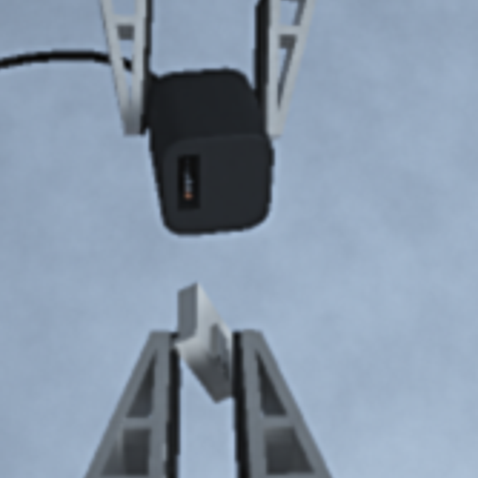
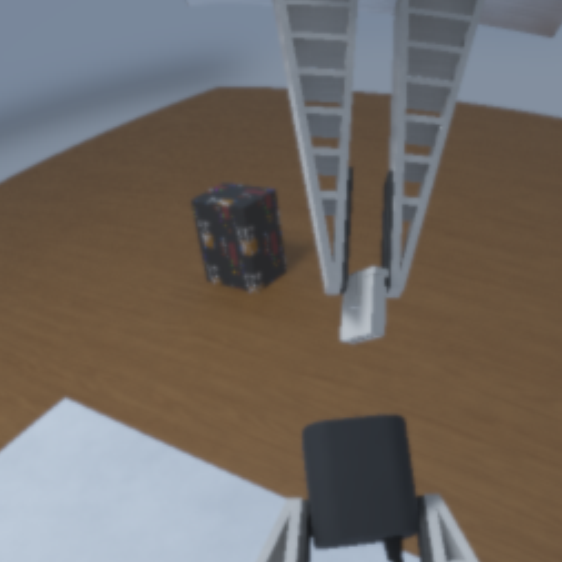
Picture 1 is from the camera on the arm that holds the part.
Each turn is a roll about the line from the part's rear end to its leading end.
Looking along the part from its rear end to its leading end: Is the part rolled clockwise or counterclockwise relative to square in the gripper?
counterclockwise

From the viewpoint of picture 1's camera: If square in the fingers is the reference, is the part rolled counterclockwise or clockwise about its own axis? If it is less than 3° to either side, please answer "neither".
counterclockwise

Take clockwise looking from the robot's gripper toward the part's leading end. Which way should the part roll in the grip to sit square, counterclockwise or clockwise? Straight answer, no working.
clockwise

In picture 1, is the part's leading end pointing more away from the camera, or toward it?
away
